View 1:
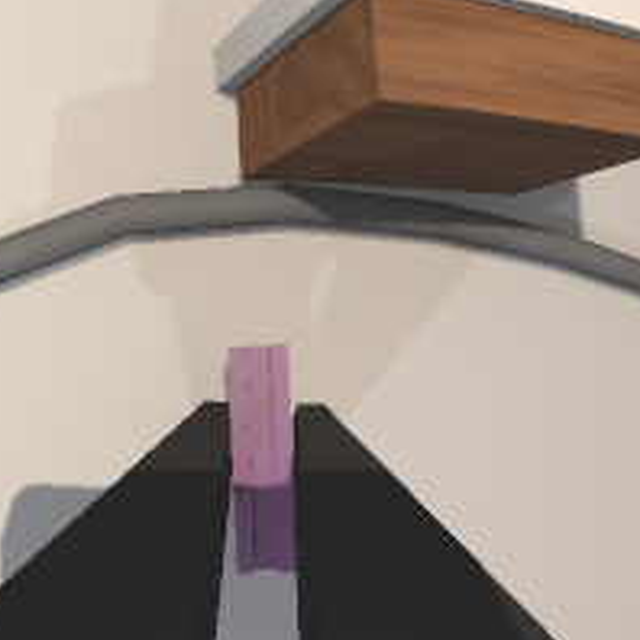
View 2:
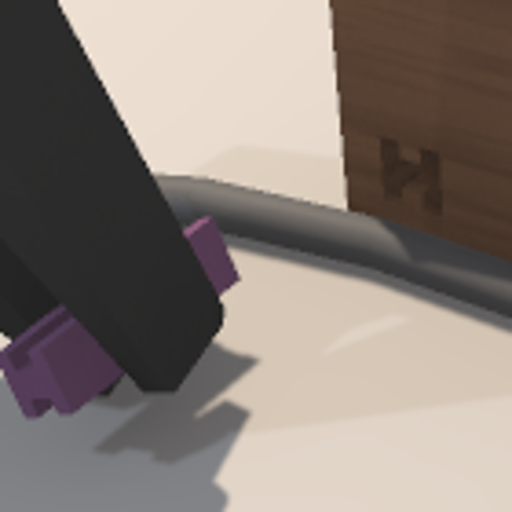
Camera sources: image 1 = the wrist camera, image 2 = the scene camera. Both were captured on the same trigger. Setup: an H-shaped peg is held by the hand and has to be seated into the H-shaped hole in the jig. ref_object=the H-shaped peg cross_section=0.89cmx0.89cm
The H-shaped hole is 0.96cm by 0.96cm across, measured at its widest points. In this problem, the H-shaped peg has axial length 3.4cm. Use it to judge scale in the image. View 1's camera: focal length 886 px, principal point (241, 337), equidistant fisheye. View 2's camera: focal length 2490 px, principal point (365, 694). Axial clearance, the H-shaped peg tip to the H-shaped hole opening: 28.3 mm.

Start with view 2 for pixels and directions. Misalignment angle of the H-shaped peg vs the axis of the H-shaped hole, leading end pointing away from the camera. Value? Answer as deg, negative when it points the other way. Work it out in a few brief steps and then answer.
If it were straight, the H-shaped peg would be seen about 50° from end-on
It's seen about 50° from end-on
Its tail end leans 50 - 50 = 0°
So: 0
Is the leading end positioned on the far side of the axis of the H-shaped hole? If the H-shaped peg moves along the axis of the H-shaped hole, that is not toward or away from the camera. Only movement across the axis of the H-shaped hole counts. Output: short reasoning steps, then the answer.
View 2: leading end at (203, 251), H-shaped hole at (411, 176)
View 1: leading end at (257, 346), H-shaped hole at (327, 169)
Let g be the gap along the axis, d the offset away from view 2's camera, and s the offset downward in view 2
s ≈ -9.2 mm
In view 2 it looks 27.0 mm out along the axis: 0.71 g + 0.7 d + 0.01 s = 27.0
In view 1 it looks -12.0 mm across the axis (right is positive): -0.96 d + 0.27 s = -12.0
Solving: g = 28.4 mm, d = 9.9 mm
So: yes
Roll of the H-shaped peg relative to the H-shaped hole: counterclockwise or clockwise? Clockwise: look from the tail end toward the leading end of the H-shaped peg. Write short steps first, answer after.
Across its leading end, its midline runs from (188, 220) to (217, 282)
Matched to the H-shaped hole, that would run from (199, 221) to (207, 281)
So it's rolled about 23° counterclockwise
So: counterclockwise
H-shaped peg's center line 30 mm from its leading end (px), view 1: (265, 540)
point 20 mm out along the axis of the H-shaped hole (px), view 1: (334, 291)
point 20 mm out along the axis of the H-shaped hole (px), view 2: (325, 247)
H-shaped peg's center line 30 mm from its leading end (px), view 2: (54, 367)
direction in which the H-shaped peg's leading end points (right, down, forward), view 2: [0.57, -0.58, 0.59]
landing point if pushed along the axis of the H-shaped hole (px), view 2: (329, 153)
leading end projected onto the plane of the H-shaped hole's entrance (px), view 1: (249, 165)
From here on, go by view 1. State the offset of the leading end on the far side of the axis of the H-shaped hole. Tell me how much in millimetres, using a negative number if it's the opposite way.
-5.6
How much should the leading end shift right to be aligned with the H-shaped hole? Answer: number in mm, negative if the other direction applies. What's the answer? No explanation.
12.3
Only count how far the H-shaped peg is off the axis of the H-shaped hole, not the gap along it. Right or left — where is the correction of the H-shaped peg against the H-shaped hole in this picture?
Right
